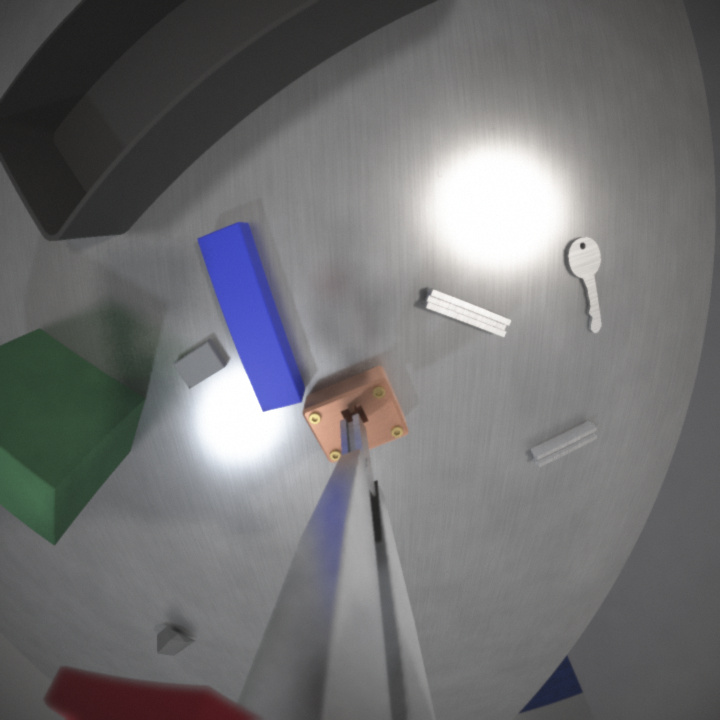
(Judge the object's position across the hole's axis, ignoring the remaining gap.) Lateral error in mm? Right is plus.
-0.9 mm

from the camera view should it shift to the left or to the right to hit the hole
to the right

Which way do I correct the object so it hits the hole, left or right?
right

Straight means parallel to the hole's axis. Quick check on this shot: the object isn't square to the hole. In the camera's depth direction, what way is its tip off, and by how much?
Toward the camera, 8°

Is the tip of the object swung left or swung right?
It's swung left.

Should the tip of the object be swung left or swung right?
It should be swung right.
